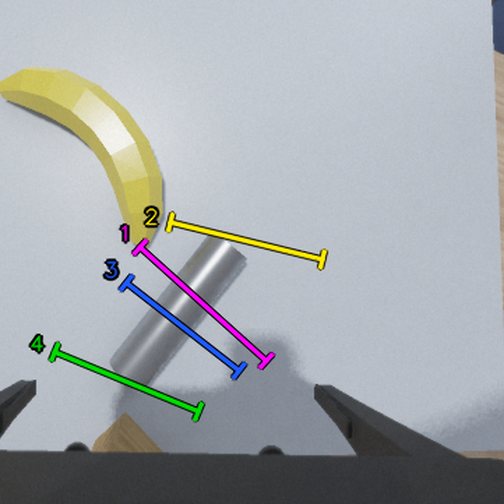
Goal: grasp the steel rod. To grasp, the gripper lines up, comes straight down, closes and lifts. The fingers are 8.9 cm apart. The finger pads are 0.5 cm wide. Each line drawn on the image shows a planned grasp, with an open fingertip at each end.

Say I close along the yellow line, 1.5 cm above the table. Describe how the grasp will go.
A finger catches its edge, and pushes it aside.
